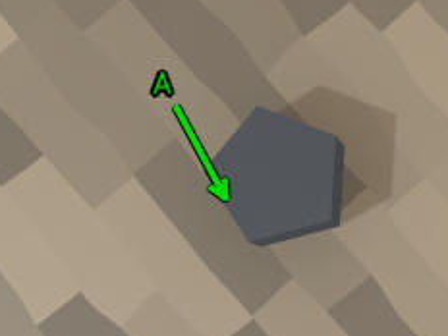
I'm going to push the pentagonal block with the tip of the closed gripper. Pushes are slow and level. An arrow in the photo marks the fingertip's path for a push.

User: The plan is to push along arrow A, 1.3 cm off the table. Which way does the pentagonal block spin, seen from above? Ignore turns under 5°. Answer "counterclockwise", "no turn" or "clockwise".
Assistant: counterclockwise
